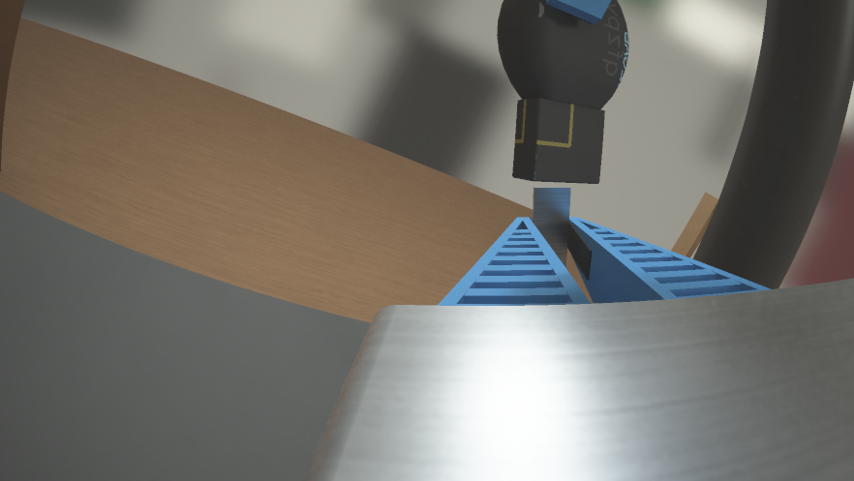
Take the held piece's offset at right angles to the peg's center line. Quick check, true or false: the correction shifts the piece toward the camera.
False
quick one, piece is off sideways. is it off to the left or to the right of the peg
to the right
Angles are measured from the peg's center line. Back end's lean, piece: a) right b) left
a
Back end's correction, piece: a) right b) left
b
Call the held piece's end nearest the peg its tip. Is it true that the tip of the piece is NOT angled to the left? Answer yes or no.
no
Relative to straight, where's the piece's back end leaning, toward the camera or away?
It's leaning away from the camera.
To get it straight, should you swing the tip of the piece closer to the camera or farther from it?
farther
